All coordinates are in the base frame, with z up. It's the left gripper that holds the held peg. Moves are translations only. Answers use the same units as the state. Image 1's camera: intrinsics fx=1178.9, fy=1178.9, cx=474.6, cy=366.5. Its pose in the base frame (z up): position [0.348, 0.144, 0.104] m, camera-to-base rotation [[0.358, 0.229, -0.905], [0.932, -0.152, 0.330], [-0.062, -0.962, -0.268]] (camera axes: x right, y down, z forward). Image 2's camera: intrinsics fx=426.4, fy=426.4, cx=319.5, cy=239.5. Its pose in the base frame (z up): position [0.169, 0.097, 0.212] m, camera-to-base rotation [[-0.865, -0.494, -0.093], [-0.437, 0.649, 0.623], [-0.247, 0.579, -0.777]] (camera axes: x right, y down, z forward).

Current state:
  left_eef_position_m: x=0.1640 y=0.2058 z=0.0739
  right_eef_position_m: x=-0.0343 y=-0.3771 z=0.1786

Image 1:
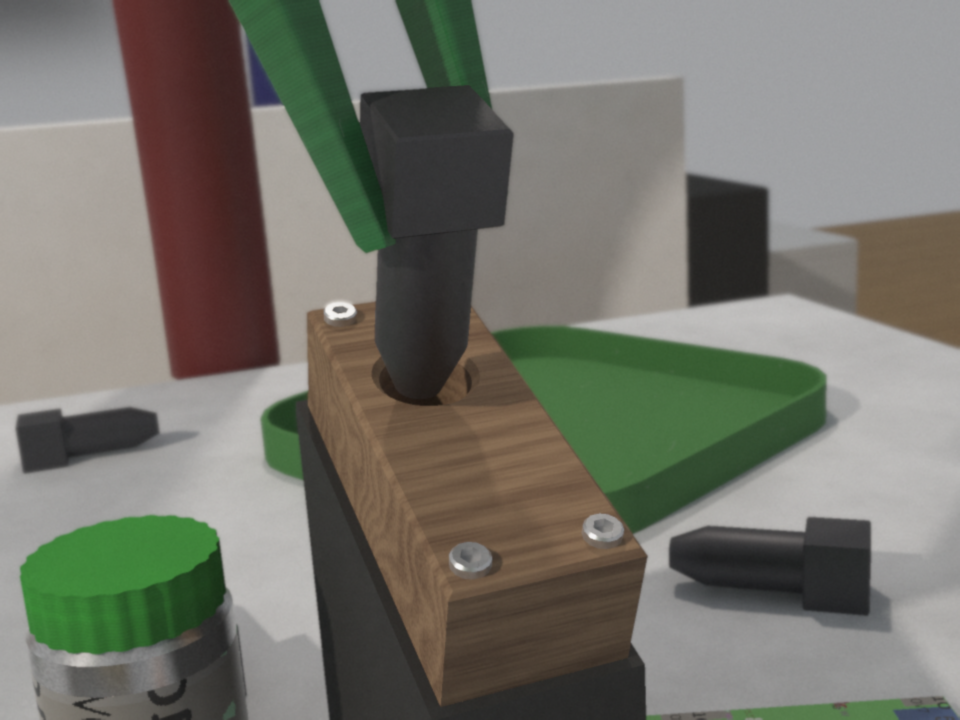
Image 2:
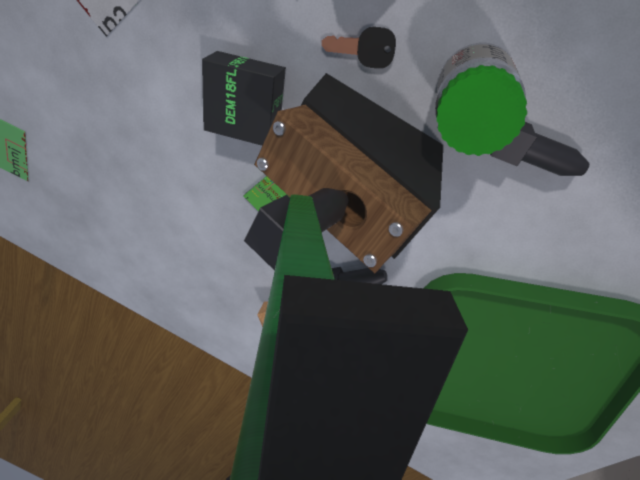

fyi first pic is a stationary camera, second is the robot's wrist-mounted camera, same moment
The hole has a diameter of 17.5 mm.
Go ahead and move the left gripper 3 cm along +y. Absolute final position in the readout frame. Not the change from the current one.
x=0.1640 y=0.2358 z=0.0739
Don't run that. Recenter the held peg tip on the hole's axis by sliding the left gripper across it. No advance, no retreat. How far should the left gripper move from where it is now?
x=-0.0053 y=0.0035 z=0.0019
